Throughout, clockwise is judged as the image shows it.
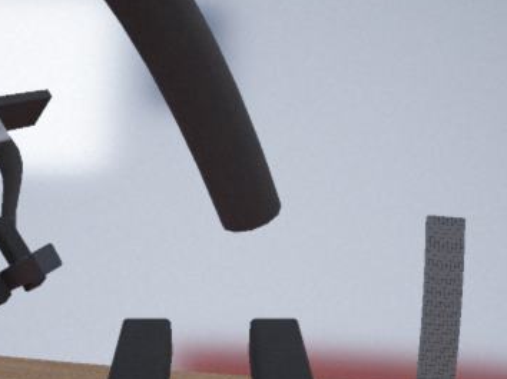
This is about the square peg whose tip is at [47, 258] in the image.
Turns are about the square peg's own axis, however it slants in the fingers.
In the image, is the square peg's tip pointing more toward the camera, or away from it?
toward
